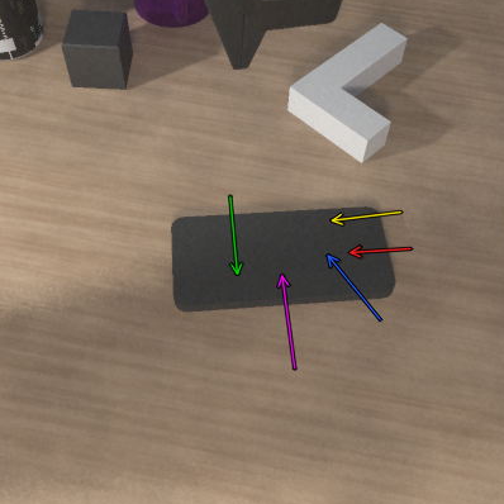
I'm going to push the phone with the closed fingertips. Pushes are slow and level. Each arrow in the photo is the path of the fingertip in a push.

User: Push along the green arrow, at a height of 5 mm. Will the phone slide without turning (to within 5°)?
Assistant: No
